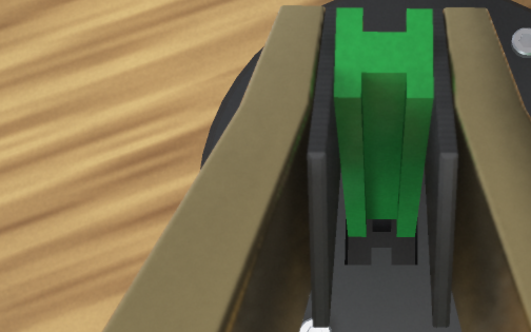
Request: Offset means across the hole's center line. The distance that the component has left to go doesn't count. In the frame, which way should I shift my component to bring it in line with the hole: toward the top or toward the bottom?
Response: bottom
